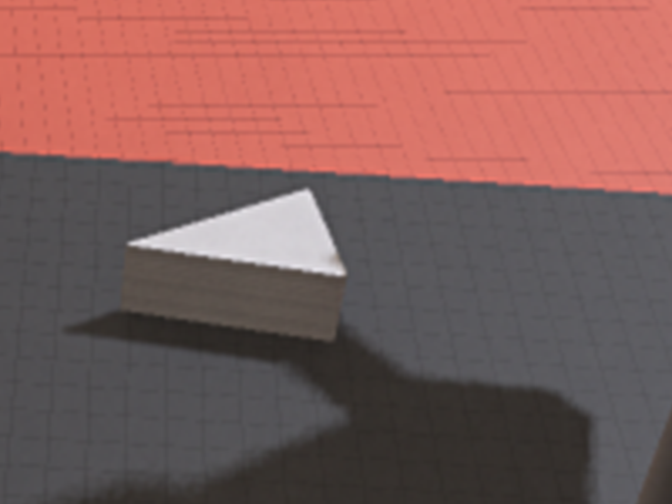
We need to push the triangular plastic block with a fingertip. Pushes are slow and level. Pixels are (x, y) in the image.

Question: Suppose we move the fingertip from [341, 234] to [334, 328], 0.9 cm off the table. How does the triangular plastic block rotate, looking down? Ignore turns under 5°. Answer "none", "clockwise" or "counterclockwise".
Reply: clockwise
